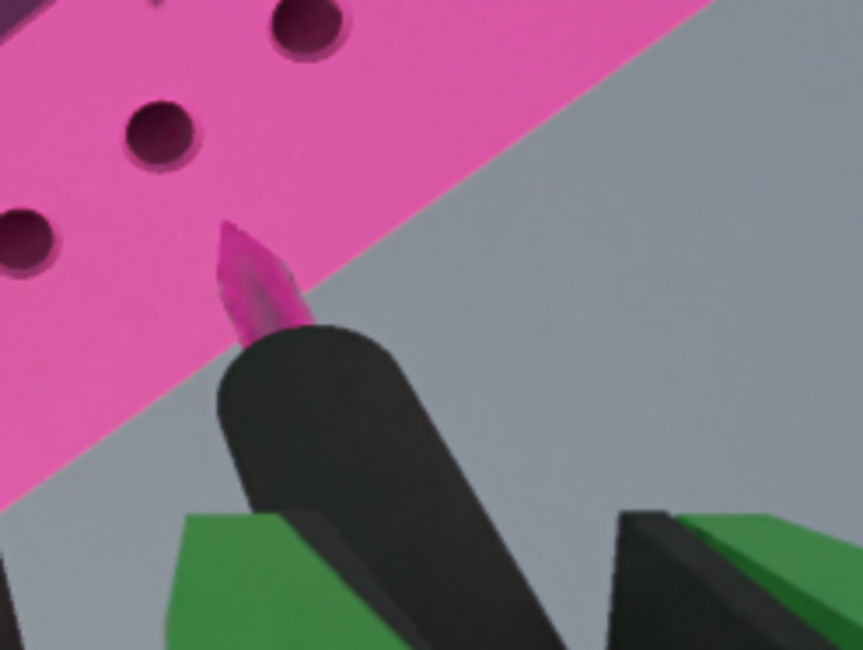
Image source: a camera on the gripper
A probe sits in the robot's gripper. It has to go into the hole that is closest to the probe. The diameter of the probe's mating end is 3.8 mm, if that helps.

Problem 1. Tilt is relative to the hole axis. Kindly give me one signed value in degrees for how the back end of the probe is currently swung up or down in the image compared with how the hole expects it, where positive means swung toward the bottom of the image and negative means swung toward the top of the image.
+6°
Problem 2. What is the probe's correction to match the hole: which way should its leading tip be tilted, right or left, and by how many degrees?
Left, 4 degrees
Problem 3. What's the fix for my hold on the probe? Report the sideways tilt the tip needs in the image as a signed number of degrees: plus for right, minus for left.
-4°
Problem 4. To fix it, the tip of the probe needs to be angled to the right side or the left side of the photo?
It needs to be angled to the left side.
